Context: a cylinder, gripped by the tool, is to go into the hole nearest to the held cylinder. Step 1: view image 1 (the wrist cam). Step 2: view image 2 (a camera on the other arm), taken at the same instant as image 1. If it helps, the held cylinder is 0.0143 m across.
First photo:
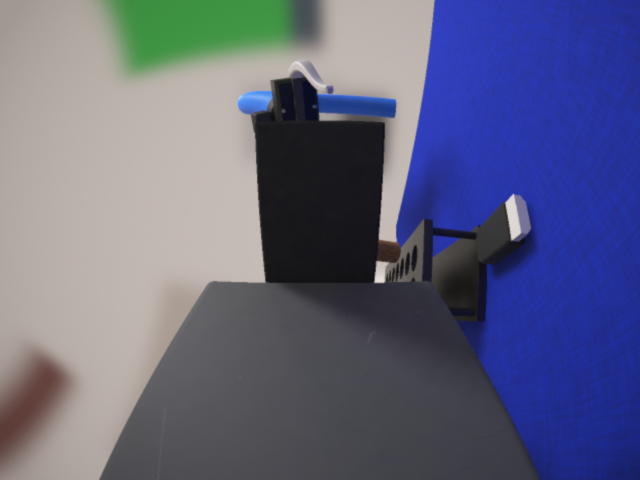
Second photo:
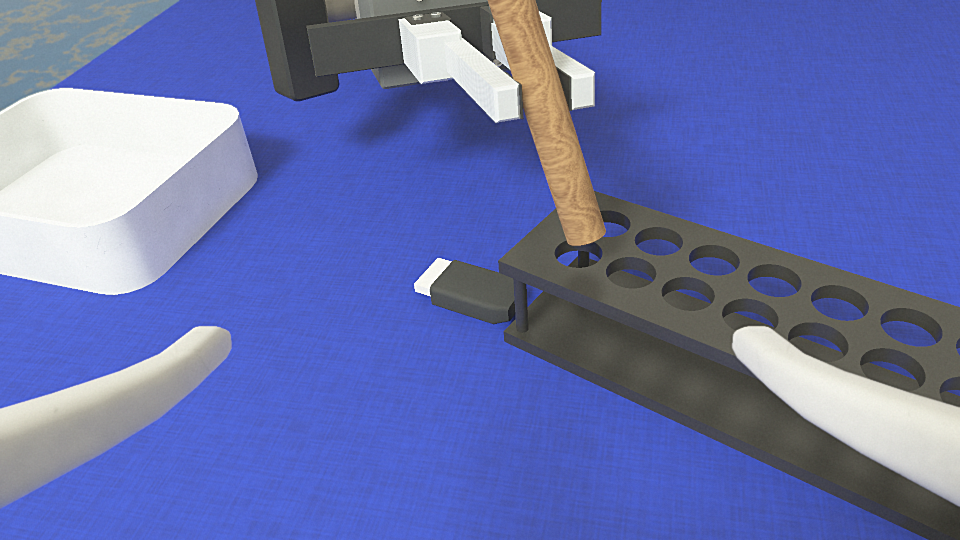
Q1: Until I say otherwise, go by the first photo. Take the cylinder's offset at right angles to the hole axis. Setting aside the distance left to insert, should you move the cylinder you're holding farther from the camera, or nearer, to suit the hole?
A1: Nearer
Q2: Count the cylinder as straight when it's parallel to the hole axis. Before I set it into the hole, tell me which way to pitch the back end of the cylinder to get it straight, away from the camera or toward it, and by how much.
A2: Away from the camera by 22°
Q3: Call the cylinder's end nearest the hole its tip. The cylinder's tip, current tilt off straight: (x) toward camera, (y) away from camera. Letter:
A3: y
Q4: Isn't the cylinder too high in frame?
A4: Yes
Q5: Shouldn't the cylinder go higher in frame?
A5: No
